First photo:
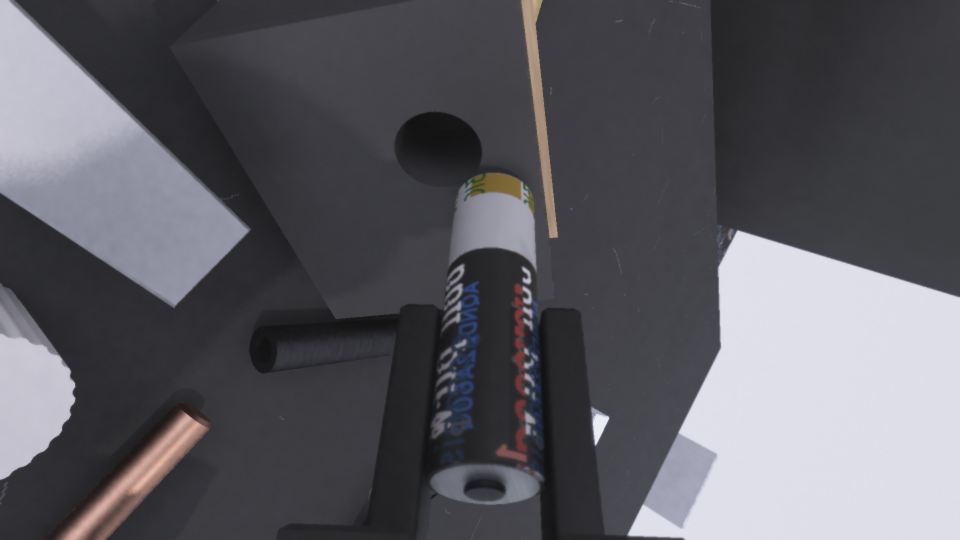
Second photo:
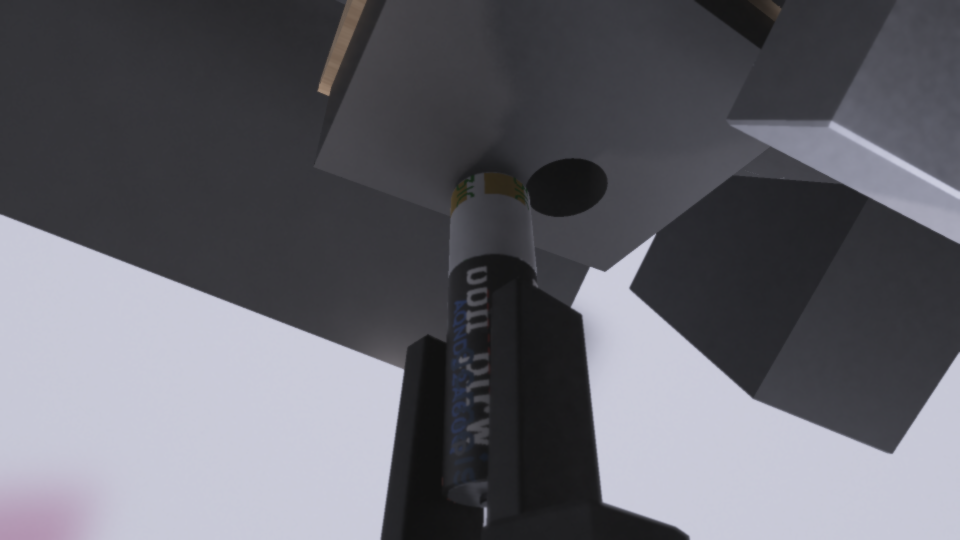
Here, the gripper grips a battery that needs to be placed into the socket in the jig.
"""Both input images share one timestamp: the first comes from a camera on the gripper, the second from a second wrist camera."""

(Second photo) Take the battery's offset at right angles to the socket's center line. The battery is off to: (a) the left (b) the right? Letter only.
a

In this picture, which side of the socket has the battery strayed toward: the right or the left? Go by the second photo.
It has strayed toward the left.

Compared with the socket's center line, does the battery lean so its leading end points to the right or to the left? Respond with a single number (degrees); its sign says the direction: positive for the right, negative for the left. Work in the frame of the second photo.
1

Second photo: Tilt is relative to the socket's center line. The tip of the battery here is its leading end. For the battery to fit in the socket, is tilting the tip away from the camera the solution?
No

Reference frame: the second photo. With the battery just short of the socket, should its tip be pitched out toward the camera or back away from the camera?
Out toward the camera
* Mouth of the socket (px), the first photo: [438, 151]
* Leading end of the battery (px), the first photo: [494, 203]
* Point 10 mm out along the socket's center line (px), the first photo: [433, 178]
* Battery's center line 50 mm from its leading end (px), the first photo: [488, 396]
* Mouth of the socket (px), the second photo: [566, 189]
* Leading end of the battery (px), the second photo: [490, 200]
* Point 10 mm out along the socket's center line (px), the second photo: [571, 221]
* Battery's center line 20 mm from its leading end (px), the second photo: [492, 268]
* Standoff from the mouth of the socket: 1.7 mm
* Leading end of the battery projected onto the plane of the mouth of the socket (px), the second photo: [489, 194]
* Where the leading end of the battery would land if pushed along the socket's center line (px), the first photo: [494, 198]

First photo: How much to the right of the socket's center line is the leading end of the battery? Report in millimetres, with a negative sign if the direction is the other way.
13.7
